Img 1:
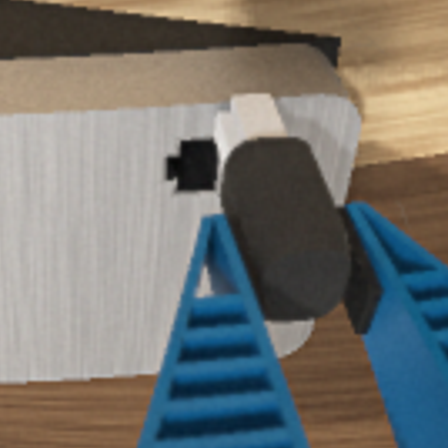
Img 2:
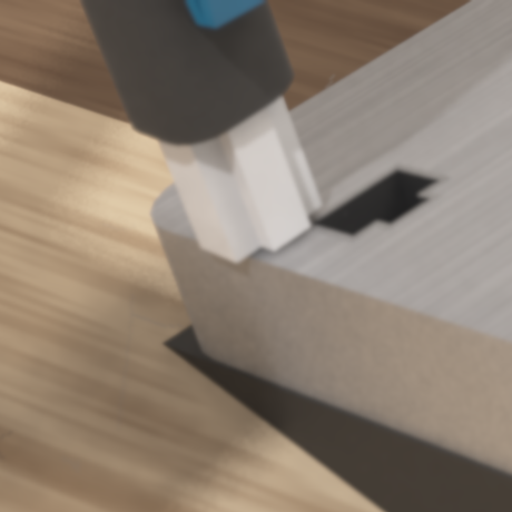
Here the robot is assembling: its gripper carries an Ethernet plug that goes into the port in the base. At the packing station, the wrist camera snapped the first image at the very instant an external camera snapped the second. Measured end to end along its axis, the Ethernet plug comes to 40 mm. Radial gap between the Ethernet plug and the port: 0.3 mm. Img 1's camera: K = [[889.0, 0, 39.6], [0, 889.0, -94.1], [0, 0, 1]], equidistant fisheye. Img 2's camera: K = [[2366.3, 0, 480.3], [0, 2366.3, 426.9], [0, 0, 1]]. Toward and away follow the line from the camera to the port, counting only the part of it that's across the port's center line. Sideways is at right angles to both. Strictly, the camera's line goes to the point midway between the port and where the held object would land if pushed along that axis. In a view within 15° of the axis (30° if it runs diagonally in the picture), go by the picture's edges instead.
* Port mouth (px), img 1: (198, 165)
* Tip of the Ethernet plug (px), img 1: (246, 121)
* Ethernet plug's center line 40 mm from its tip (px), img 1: (303, 286)
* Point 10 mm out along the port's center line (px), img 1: (209, 203)
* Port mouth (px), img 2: (375, 202)
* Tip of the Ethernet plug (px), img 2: (262, 228)
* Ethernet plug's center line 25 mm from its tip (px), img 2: (180, 16)
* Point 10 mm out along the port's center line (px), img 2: (347, 116)
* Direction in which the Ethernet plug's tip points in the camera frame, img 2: [0.27, 0.79, 0.56]
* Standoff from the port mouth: 1 mm
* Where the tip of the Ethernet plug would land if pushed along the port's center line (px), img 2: (263, 232)
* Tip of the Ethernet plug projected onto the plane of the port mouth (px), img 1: (246, 120)

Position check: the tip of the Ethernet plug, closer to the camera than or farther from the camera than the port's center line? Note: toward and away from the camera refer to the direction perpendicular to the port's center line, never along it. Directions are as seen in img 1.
Closer

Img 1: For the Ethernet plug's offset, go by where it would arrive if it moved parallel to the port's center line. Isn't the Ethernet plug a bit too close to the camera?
Yes

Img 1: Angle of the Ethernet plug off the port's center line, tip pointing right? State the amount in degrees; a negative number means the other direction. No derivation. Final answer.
1.2

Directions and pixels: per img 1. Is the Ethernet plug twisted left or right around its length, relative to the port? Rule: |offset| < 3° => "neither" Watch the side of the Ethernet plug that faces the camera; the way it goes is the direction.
neither

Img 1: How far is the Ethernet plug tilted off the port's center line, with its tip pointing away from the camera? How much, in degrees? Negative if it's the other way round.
3.2

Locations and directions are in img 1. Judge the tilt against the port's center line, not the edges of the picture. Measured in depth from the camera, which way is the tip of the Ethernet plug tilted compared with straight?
Away from the camera

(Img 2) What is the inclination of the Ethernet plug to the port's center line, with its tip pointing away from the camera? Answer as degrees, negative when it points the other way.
3.2

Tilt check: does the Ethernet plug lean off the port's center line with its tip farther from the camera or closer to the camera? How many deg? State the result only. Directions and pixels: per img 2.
Farther, 3.2°
